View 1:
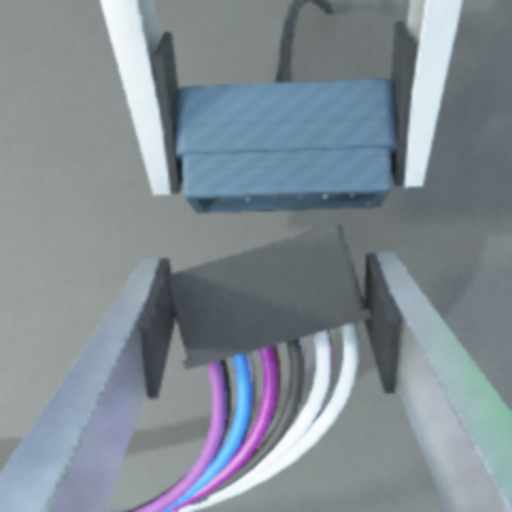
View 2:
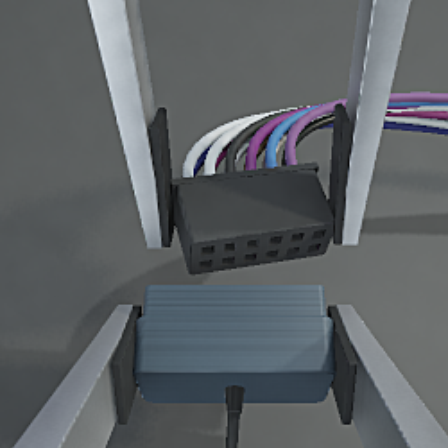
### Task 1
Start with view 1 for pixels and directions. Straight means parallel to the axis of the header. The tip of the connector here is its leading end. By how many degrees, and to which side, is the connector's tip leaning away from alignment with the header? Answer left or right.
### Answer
15 degrees, left
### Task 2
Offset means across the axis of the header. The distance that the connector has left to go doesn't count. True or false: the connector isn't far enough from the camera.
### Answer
True
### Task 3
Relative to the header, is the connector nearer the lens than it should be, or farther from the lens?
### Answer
Nearer
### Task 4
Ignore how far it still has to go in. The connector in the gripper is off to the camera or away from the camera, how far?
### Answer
To the camera, 7.0 mm.
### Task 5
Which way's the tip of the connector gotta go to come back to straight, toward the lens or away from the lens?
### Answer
Away
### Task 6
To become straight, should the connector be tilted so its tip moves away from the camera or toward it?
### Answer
It should be tilted so its tip moves away from the camera.
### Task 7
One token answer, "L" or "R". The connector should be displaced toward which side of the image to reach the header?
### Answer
R
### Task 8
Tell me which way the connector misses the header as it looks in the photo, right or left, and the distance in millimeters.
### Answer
Left, 7.5 millimeters
